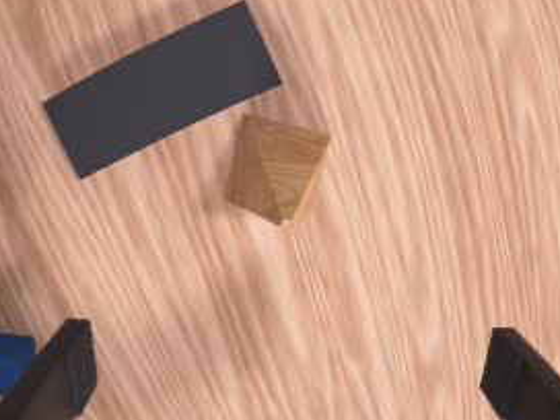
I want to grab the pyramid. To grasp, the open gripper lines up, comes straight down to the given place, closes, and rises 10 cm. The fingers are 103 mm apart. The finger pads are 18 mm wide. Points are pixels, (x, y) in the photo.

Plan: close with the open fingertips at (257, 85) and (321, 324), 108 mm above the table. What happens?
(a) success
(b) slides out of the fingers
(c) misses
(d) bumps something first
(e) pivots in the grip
a
